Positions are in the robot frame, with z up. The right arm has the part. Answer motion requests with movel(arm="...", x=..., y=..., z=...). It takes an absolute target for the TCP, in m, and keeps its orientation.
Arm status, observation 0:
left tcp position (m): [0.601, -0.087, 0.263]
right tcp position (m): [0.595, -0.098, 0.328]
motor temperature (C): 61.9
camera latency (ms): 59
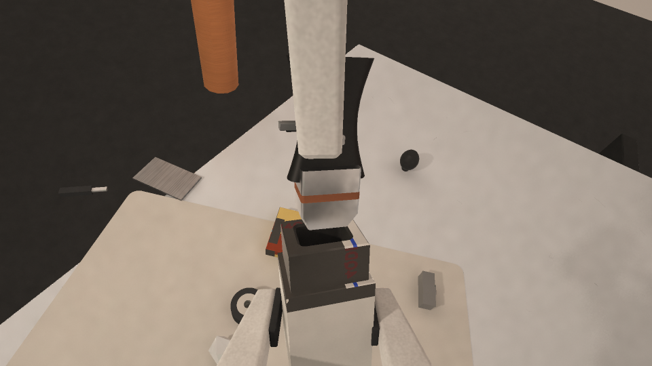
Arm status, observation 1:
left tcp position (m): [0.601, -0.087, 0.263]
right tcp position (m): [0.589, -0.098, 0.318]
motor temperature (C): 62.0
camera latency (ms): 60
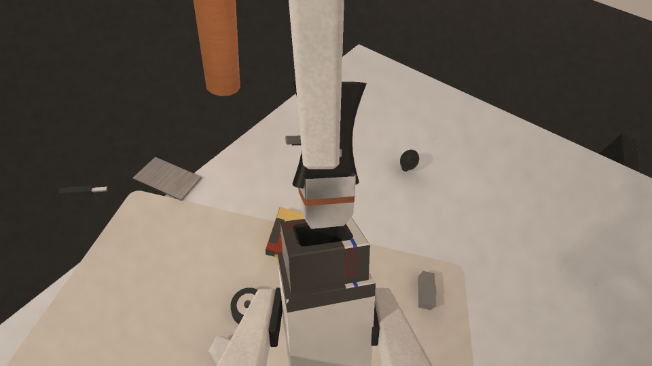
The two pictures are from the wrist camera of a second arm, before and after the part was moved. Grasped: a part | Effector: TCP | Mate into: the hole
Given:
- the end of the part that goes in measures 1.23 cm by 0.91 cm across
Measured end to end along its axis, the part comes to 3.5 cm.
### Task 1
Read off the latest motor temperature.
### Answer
62.0 C
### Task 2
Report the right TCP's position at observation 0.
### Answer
[0.595, -0.098, 0.328]
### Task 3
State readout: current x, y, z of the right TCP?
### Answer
[0.589, -0.098, 0.318]
